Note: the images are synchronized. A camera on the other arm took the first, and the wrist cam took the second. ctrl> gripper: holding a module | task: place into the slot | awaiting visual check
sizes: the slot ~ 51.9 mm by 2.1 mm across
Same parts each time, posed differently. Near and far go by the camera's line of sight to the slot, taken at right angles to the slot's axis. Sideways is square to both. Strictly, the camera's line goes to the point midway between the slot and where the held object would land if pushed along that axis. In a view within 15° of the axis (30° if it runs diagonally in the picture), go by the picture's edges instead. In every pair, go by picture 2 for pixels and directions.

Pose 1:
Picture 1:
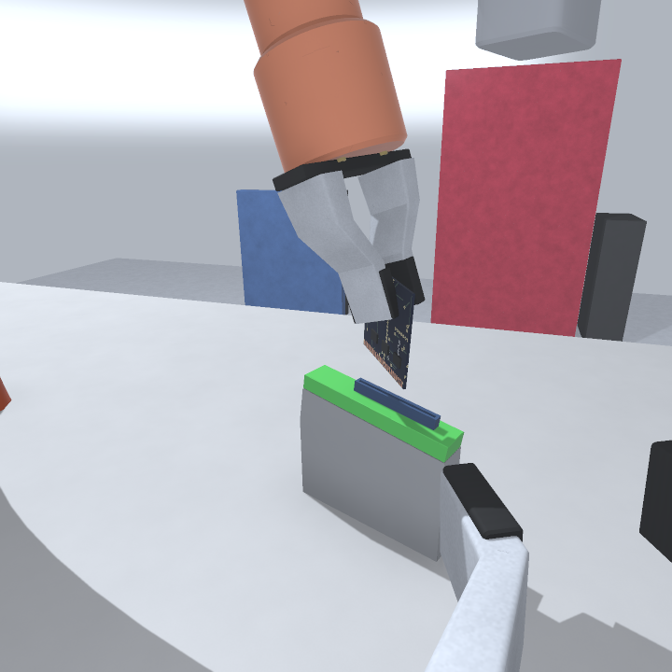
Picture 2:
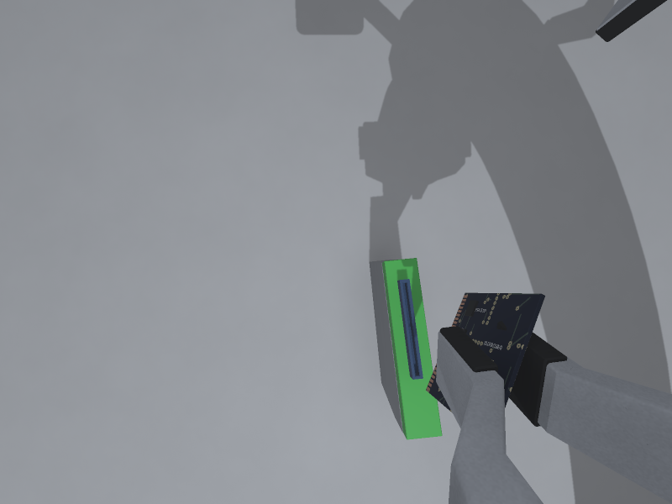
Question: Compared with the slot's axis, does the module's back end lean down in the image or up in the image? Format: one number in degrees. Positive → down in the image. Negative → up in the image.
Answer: 0

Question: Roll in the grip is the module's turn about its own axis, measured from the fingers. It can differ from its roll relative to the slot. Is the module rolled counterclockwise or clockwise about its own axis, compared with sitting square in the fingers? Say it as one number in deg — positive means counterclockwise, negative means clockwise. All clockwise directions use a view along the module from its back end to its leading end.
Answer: -31

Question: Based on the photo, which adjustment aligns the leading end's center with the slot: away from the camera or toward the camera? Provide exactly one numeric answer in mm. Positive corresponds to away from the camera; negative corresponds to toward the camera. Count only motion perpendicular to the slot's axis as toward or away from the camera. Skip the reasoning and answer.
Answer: -12.7
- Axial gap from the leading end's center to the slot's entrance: 23.4 mm

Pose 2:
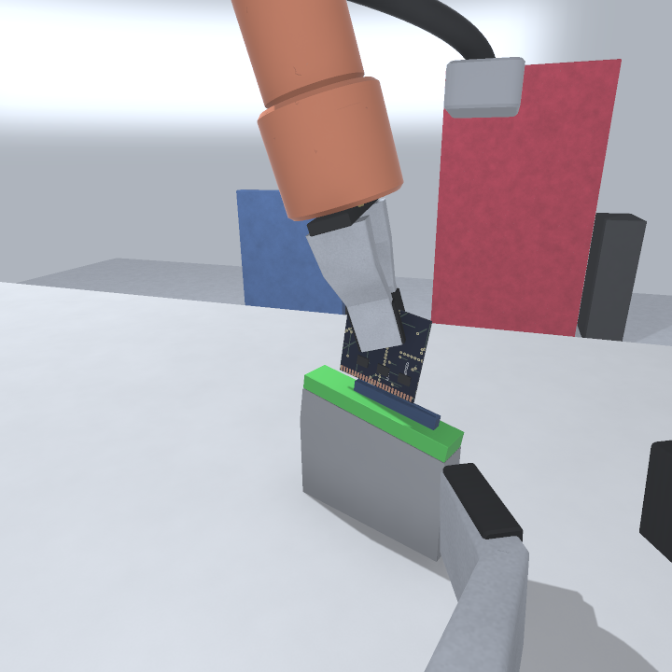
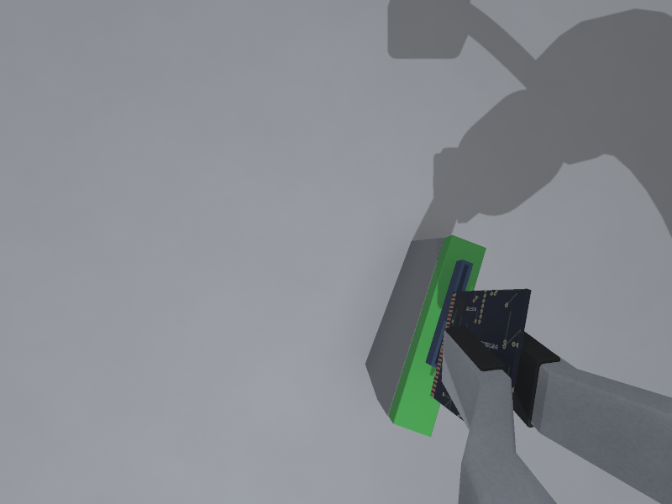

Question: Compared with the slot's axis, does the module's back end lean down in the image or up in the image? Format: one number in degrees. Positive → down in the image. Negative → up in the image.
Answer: -1

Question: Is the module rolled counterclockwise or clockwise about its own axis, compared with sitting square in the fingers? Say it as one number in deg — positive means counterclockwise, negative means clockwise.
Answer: -22

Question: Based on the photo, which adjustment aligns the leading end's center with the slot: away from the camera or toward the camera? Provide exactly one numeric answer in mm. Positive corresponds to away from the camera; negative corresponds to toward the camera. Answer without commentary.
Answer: 2.1
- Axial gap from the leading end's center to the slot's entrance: 0.8 mm

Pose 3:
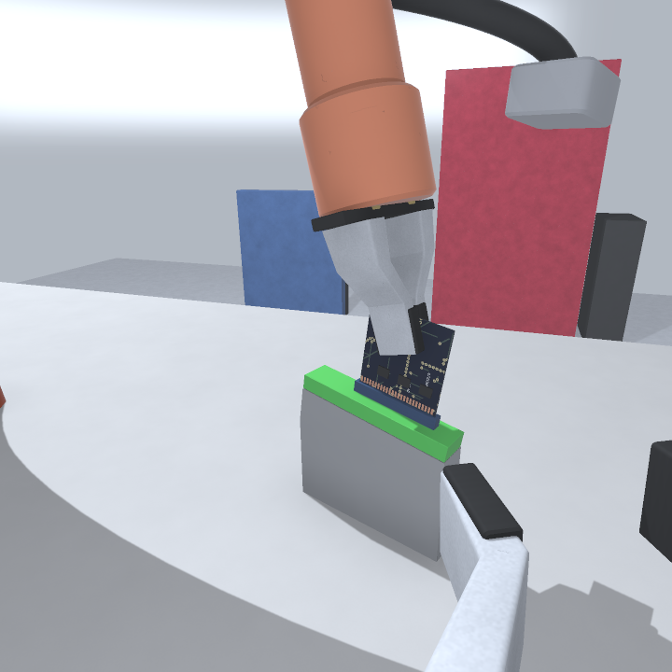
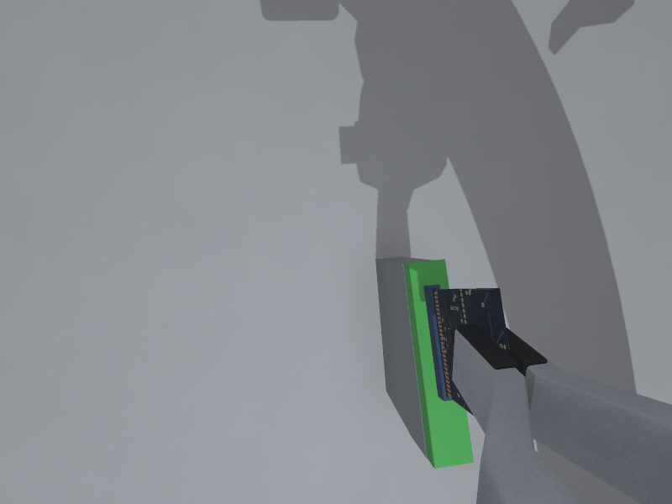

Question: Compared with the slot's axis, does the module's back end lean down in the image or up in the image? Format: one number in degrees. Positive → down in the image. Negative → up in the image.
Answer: 0

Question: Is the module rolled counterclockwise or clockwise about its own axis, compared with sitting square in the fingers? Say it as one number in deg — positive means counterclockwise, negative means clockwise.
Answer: 0

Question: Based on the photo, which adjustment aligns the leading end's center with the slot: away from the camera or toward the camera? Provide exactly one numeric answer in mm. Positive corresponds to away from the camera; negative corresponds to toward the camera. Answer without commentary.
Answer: 0.0
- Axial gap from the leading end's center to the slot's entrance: 0.2 mm

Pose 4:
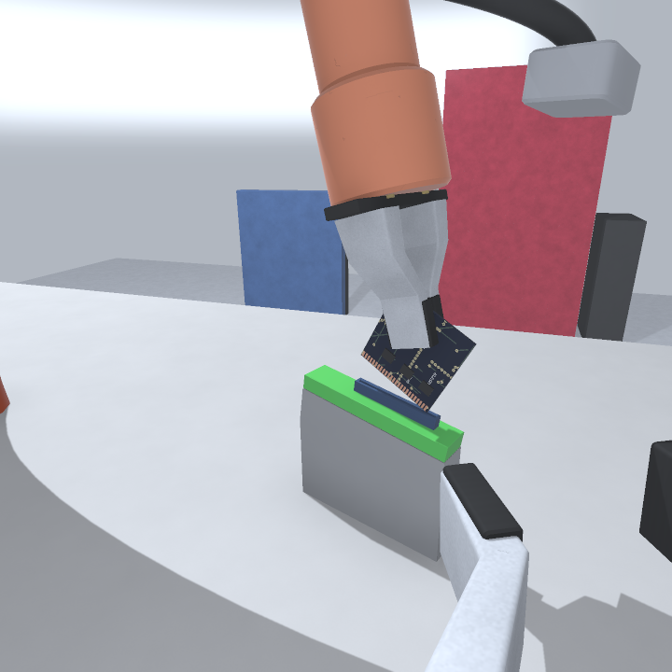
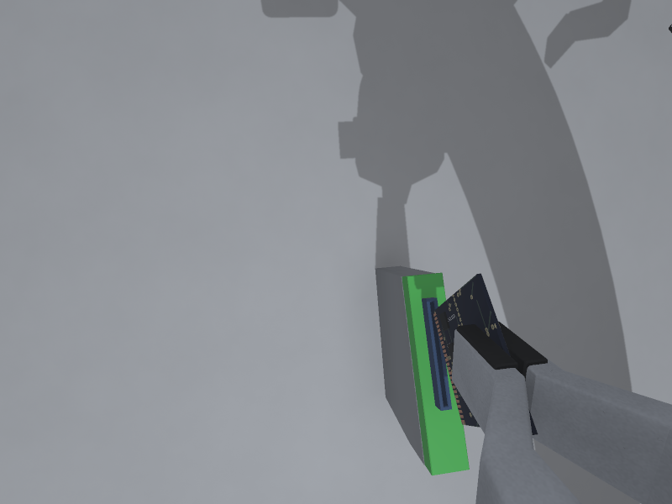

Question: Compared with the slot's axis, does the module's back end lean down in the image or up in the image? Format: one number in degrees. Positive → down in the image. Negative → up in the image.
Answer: -16

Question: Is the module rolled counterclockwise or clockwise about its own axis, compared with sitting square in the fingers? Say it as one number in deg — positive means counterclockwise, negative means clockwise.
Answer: 0

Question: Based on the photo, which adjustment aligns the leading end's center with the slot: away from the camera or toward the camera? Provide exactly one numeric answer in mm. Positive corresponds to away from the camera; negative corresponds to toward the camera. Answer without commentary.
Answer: -2.0
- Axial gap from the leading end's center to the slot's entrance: 8.6 mm
